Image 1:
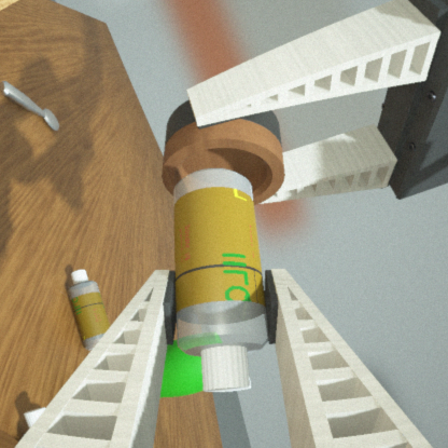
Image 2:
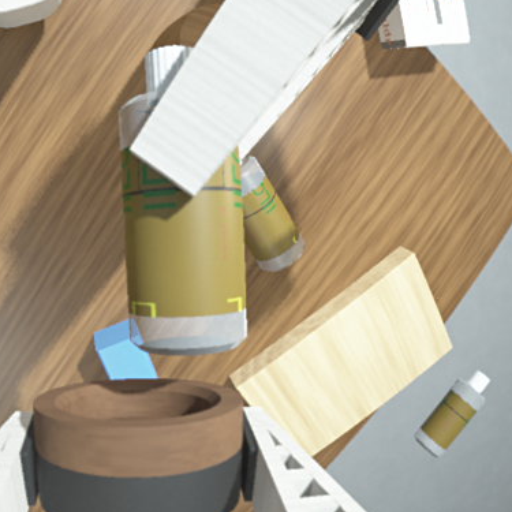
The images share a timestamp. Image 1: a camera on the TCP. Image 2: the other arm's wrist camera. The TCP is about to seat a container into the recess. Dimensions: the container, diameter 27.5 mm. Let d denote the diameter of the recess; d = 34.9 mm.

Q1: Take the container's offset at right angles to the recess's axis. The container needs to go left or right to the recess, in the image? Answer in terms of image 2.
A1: Left
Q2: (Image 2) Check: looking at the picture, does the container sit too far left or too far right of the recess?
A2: Too far right
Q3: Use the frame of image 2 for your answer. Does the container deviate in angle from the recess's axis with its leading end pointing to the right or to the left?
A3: right
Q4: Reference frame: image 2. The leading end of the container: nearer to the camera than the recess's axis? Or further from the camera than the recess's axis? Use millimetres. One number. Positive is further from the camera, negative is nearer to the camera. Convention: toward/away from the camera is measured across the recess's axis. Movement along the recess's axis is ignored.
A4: 3.5
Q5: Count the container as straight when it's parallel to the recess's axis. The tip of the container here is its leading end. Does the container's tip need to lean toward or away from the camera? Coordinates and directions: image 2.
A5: It needs to lean toward the camera.
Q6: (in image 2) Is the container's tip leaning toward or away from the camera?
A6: It's leaning away from the camera.
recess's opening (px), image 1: [223, 179]
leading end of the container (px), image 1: [212, 187]
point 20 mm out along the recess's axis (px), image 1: [223, 223]
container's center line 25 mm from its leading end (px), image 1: [216, 252]
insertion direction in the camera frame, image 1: [-0.01, -0.83, 0.55]
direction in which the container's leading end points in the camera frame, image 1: [-0.07, -0.84, 0.53]
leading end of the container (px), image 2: [188, 345]
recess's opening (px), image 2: [137, 398]
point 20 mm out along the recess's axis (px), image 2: [136, 312]
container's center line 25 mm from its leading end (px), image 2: [184, 238]
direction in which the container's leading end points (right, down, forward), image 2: [0.05, 0.99, 0.12]
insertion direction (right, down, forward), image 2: [0.02, 1.00, 0.06]
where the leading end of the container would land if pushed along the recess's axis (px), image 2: [188, 394]
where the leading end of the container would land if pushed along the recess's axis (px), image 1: [212, 160]
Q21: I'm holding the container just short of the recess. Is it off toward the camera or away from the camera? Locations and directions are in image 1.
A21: It's off toward the camera.
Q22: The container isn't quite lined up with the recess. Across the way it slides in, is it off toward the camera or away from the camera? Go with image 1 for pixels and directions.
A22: toward
